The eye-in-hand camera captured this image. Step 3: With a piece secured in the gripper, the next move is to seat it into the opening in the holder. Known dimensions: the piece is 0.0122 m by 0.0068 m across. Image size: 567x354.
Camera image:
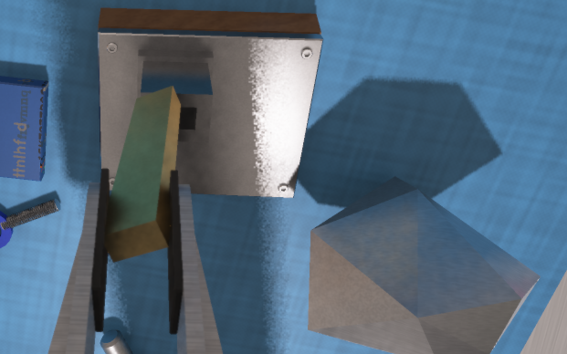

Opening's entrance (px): (175, 118)
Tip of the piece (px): (158, 101)
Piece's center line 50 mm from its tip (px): (143, 185)
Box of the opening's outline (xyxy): [154, 106, 196, 129]
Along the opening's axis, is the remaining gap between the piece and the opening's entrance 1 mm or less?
No
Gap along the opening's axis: 9 mm
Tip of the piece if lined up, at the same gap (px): (175, 132)
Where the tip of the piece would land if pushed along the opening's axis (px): (158, 88)
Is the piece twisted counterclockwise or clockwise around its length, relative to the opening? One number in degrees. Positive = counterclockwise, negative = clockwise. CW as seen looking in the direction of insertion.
24
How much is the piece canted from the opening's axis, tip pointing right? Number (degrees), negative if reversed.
3
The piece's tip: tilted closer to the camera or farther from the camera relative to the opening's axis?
Farther
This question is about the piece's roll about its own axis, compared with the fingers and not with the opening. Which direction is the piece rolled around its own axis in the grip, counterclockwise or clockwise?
Counterclockwise
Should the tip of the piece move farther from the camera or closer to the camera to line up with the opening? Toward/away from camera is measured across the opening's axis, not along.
Farther
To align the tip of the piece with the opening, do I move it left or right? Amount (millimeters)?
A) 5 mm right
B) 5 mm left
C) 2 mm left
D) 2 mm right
A
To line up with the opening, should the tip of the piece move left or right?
Right
